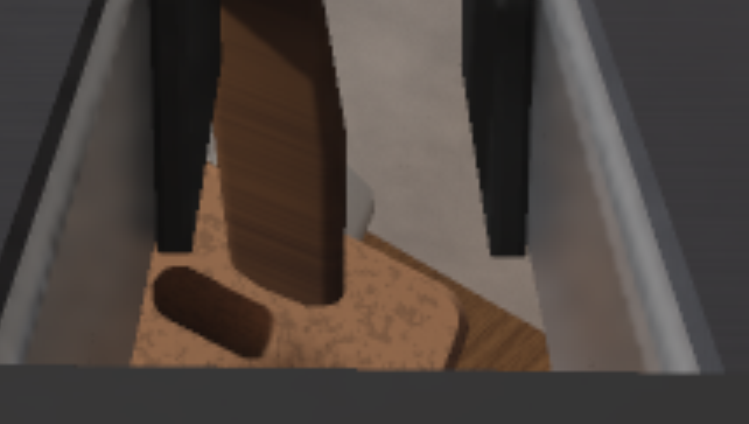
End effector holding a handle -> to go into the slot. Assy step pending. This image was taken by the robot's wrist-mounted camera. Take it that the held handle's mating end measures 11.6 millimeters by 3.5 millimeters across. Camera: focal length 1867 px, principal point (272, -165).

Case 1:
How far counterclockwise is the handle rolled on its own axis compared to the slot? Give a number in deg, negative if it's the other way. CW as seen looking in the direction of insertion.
0

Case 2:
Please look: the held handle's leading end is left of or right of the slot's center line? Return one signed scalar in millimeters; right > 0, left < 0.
+5

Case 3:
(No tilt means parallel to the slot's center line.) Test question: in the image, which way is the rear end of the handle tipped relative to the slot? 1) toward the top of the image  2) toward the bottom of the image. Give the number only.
1

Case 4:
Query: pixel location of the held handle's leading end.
(287, 287)

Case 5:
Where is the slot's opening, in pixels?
(215, 312)

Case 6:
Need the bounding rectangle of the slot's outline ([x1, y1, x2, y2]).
[151, 265, 278, 359]

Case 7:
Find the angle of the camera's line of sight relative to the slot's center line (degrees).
18°

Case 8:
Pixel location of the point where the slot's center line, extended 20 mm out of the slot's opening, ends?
(255, 258)

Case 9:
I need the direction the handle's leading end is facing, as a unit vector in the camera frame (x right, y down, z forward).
[0.03, 0.57, 0.82]

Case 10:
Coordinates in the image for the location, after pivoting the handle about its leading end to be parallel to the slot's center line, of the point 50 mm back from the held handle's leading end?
(437, 110)

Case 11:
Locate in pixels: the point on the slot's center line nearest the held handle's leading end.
(238, 281)

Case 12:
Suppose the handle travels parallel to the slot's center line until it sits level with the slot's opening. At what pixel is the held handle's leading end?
(262, 317)
